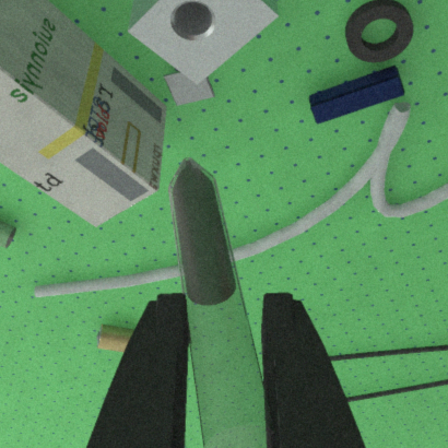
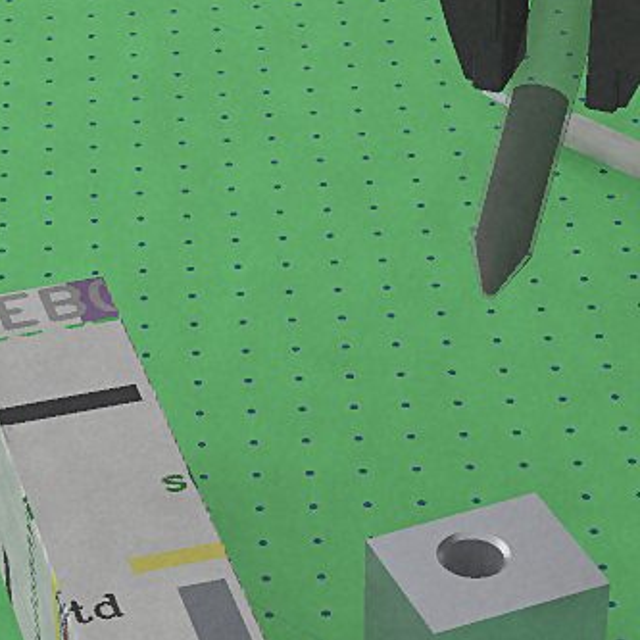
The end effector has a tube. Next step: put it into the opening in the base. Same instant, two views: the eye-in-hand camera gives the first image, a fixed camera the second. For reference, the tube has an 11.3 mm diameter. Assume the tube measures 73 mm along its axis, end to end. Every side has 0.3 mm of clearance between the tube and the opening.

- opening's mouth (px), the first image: (193, 21)
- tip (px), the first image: (187, 161)
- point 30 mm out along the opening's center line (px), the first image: (189, 80)
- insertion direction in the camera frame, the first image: [0.00, -0.72, 0.69]
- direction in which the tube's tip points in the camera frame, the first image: [-0.15, -0.63, 0.76]
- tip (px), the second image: (488, 295)
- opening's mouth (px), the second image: (473, 554)
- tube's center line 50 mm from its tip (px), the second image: (553, 49)
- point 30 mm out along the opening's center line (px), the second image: (479, 431)
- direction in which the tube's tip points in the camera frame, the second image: [-0.10, 0.82, 0.57]
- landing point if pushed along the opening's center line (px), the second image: (475, 556)
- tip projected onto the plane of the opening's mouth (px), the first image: (195, 22)

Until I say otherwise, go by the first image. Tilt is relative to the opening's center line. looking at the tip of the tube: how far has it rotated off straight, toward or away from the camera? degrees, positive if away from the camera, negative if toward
+7°

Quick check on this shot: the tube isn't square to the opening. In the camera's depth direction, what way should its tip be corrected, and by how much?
Toward the camera, 7°

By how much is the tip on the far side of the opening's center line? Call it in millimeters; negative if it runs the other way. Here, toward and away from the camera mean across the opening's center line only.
+0.4

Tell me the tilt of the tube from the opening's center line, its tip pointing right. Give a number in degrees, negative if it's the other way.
-8

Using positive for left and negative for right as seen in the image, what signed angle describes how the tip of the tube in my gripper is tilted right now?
8°

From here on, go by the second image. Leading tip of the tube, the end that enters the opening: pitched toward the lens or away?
Toward the lens

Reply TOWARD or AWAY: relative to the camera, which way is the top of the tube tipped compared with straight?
AWAY
